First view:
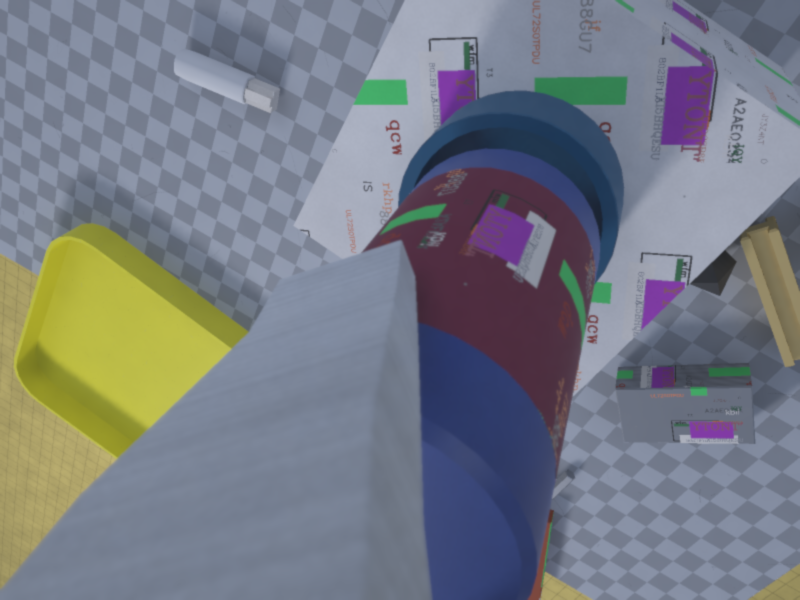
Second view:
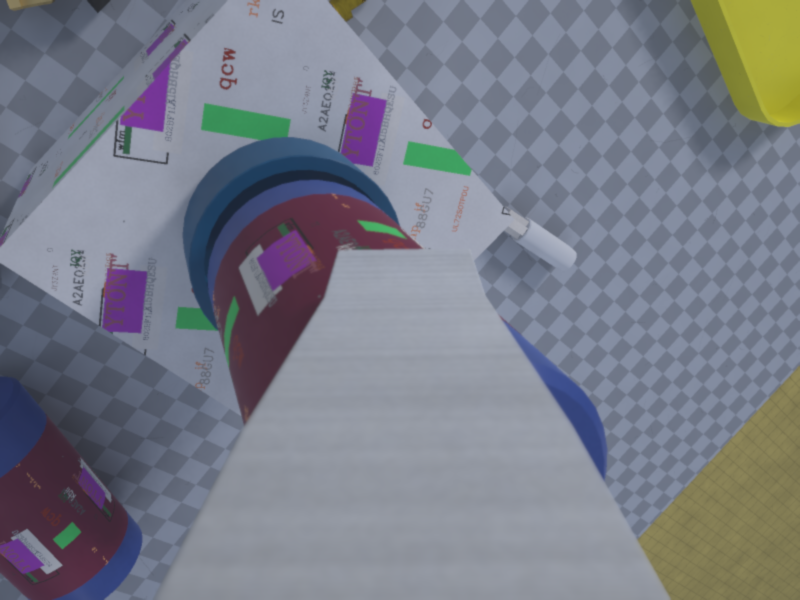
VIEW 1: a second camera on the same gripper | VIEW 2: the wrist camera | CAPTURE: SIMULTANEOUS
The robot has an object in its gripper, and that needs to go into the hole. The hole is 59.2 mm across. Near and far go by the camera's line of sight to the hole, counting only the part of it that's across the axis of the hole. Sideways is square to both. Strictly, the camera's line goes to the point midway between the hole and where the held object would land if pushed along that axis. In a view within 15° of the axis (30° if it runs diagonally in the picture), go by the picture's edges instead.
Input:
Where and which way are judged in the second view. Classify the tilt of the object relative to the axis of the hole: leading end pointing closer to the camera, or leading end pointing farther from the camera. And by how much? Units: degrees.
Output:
farther, 1°
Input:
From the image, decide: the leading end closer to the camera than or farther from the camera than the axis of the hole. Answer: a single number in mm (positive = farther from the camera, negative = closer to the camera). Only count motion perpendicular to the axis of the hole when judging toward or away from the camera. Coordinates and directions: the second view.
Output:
-2
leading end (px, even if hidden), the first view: (498, 242)
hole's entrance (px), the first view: (502, 223)
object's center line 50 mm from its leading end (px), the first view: (453, 335)
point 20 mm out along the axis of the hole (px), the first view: (487, 251)
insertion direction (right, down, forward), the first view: [0.33, -0.49, 0.81]
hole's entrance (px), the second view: (301, 262)
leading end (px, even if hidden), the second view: (306, 273)
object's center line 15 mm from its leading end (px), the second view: (319, 293)
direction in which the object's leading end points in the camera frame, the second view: [-0.34, -0.40, 0.85]
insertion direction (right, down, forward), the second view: [-0.34, -0.41, 0.84]
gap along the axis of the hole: 12 mm
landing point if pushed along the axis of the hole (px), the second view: (298, 259)
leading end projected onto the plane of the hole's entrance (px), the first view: (506, 226)
